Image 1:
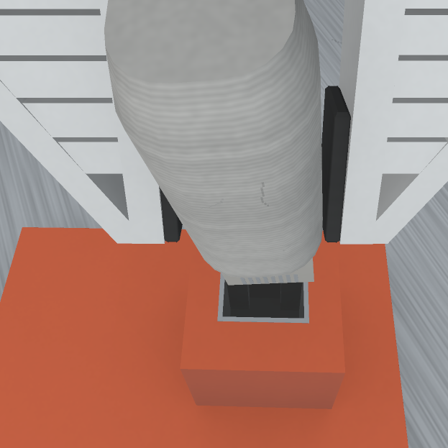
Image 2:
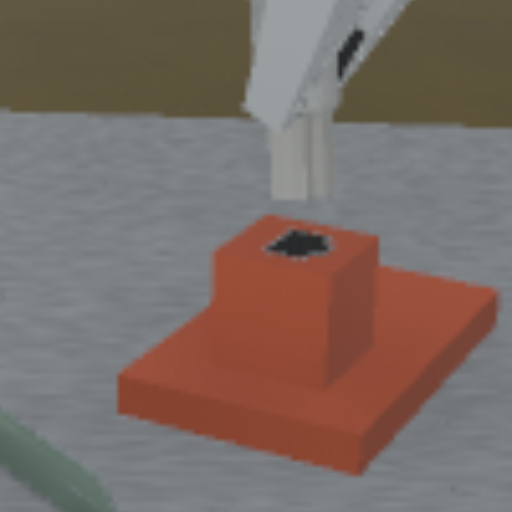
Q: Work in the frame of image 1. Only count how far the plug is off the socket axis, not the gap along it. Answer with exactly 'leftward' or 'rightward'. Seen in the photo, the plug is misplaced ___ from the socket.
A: rightward
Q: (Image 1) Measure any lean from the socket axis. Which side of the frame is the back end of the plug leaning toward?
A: Left
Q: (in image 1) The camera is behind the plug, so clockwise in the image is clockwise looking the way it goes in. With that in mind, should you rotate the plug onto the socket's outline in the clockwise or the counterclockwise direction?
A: Rotate it in the clockwise direction.
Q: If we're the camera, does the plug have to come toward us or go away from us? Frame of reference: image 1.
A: toward us
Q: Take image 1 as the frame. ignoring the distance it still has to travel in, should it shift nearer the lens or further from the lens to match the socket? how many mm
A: nearer the lens, 0.9 mm
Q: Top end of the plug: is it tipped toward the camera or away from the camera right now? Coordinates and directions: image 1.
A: toward
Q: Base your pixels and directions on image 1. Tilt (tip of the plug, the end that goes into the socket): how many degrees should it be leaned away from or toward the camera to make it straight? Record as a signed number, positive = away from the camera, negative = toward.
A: -8.3°
